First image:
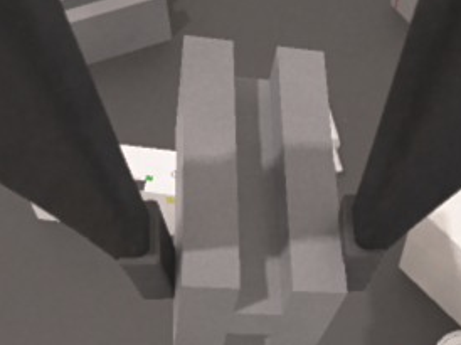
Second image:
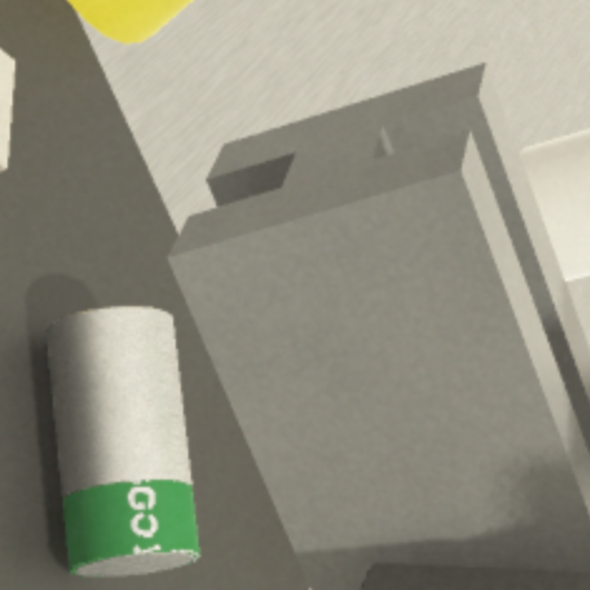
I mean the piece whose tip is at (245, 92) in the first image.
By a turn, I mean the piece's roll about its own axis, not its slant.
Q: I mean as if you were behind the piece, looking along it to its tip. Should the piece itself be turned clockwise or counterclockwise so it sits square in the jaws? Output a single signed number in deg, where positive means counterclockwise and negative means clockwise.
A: 10

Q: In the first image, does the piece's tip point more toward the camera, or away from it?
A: away

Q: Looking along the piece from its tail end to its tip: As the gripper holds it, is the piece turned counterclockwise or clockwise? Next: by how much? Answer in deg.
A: clockwise, 10 degrees

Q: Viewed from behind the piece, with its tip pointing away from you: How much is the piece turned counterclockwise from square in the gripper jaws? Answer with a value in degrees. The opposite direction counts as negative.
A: -10
